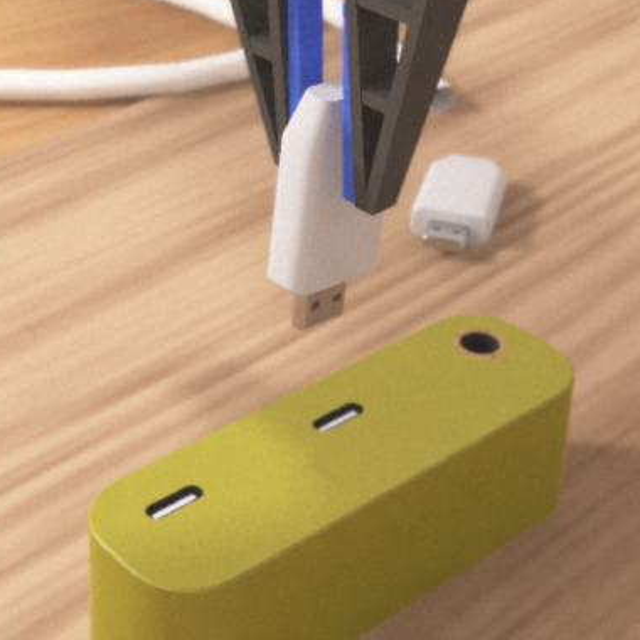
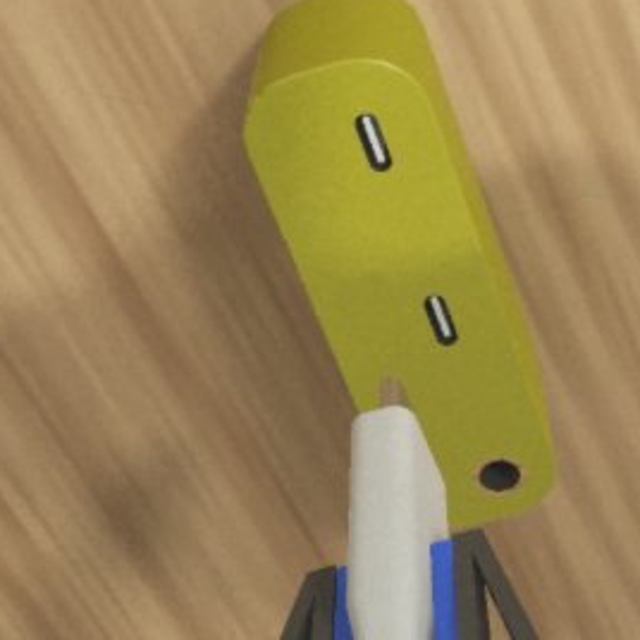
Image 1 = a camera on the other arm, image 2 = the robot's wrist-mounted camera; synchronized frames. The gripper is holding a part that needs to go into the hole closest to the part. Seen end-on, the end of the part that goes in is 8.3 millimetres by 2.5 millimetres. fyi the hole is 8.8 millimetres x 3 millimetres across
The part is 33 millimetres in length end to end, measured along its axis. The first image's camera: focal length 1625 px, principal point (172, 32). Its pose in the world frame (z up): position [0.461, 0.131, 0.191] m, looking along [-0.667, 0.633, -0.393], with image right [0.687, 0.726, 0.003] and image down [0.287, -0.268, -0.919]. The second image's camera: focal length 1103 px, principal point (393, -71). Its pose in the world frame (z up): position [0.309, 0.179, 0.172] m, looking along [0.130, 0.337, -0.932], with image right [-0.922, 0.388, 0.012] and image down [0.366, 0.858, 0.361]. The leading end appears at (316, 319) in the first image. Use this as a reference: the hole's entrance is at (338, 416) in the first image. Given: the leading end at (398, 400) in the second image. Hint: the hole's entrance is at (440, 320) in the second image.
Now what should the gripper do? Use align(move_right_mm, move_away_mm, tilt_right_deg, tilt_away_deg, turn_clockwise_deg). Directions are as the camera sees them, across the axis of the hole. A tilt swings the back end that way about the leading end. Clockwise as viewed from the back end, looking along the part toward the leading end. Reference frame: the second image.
align(5.7, 7.3, 0, -4, 0)
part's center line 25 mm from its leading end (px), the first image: (337, 144)
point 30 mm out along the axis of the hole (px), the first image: (348, 227)
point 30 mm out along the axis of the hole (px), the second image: (455, 512)
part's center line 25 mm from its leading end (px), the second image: (401, 619)
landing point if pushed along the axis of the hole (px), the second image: (395, 278)
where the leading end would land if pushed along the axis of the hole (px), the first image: (310, 453)
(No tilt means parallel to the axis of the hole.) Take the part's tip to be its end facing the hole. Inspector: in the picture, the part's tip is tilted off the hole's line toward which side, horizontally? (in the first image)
Left
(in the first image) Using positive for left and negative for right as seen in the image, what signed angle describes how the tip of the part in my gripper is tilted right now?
4°
